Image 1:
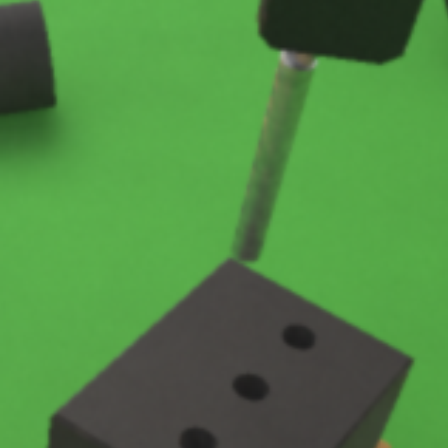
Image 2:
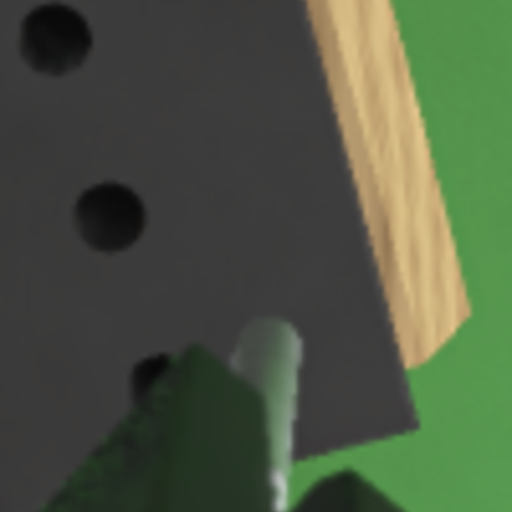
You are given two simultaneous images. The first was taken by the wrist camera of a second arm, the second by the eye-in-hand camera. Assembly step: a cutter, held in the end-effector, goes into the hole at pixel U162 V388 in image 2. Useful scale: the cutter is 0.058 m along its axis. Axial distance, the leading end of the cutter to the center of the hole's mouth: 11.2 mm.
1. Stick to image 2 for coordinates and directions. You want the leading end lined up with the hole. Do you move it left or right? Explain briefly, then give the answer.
Leading end at (268, 345), hole at (162, 388)
Gap along the axis ≈ 11.2 mm
Pushed straight in, it lands at (263, 289)
Its miss has a component of 102.1 px right
Scale that way ≈ 15.87 px/mm
Offset = 102.1 / 15.87 = 6.4 mm
Answer: Left
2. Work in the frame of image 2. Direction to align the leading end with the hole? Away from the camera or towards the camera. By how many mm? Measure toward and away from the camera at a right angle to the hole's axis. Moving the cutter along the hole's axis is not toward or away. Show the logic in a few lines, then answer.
Image 2: leading end at (268, 345), hole at (162, 388)
Image 1: leading end at (245, 253), hole at (299, 337)
Let g be the gap along the axis, d the offset away from image 2's camera, and s the offset to the right in image 2
s ≈ 6.4 mm
In image 2 it looks -2.8 mm out along the axis: 0.33 g + 0.94 d - 0.07 s = -2.8
In image 1 it looks 7.3 mm out along the axis: 0.76 g + 0.54 d + 0.36 s = 7.3
Solving: g = 11.1 mm, d = -6.4 mm
Answer: Away, 6.4 mm
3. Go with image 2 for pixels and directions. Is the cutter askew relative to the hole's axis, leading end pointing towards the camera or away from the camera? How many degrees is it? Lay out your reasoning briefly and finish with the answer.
If it were straight, the cutter would be seen about 18° from end-on
It's seen about 15° from end-on
Its back end leans 18 - 15 = 3° towards the camera, so its leading end points away from the camera
Answer: Away, 3°
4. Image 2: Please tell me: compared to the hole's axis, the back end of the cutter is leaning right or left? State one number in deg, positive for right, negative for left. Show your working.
Leading end at (268, 345)
10 mm back along its center line: (261, 394)
If it were straight, that would be at (274, 404)
The difference has a component of 13.0 px left
At about 19.01 px/mm, that's 13.0 / 19.01 = 0.7 mm
Its back end leans asin(0.7 / 10) = 4° that way, so its leading end points right
Answer: -4
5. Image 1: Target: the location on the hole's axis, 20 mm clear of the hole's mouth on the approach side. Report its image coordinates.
(341, 204)
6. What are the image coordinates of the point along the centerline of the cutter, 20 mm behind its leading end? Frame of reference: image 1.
(284, 109)
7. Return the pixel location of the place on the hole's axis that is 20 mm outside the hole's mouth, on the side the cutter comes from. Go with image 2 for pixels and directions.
(155, 509)
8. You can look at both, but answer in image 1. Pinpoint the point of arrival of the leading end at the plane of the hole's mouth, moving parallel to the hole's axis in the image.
(227, 325)
